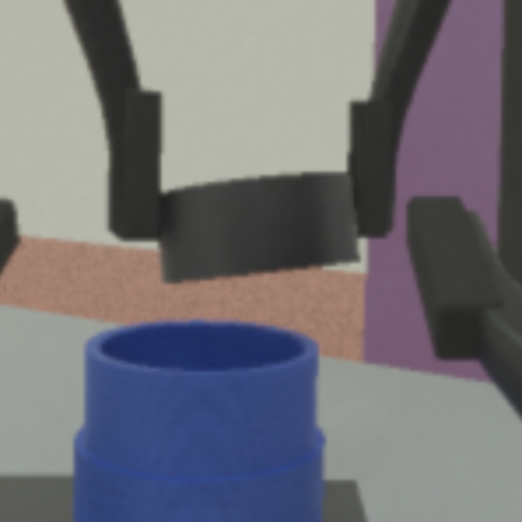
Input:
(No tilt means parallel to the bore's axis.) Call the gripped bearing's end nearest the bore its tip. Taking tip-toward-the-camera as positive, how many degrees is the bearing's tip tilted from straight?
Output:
8.6 degrees
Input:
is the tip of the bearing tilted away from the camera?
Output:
no
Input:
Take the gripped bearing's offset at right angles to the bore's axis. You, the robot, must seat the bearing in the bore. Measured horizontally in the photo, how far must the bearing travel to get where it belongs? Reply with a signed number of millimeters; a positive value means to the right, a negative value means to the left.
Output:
-12 mm
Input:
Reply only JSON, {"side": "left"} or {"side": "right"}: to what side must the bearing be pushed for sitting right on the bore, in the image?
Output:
{"side": "left"}
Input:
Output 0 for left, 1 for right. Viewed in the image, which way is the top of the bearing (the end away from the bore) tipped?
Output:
0
